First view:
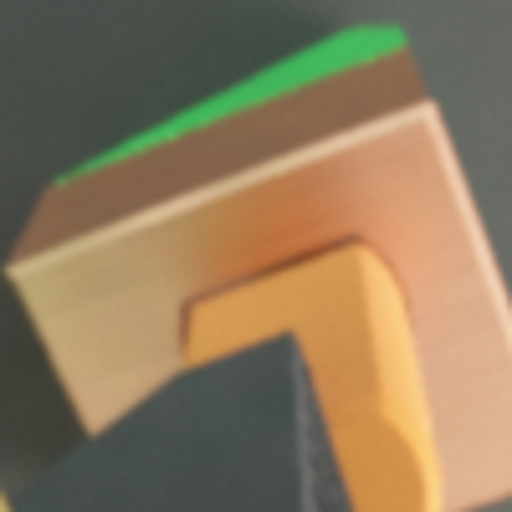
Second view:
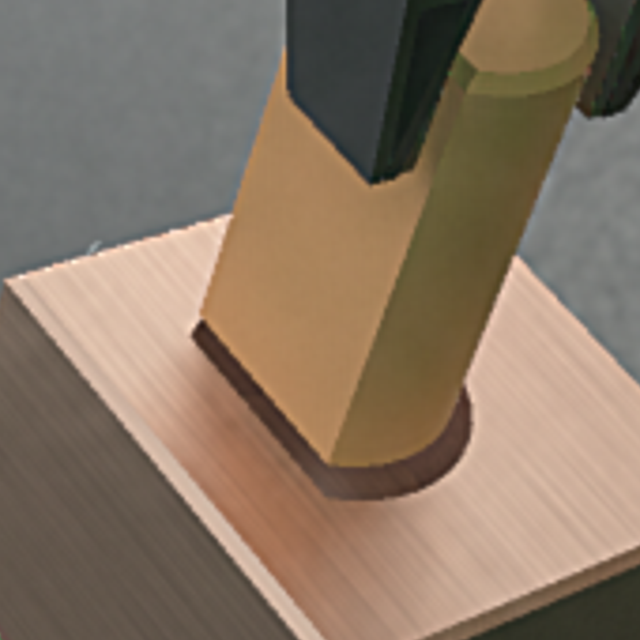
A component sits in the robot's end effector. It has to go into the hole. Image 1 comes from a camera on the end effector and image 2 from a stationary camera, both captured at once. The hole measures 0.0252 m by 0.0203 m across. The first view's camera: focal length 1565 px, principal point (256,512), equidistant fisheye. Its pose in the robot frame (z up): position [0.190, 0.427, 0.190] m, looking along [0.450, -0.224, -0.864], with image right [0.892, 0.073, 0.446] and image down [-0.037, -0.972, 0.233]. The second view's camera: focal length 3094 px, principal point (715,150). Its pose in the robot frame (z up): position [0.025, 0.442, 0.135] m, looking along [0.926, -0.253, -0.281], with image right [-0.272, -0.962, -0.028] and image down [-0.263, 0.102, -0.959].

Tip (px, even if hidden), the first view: (298,324)
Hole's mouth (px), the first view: (294,329)
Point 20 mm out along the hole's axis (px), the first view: (296,403)
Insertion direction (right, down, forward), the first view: [0.01, -0.46, 0.89]
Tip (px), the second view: (320,376)
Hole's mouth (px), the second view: (329,390)
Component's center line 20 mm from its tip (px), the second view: (383,201)
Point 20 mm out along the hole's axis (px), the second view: (393,216)
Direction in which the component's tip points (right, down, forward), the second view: [-0.33, 0.75, 0.58]
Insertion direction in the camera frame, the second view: [-0.33, 0.75, 0.58]
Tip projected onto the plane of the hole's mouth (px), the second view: (316,386)
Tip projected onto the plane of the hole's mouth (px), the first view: (298,321)
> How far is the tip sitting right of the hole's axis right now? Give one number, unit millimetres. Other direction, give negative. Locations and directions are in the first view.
0.4
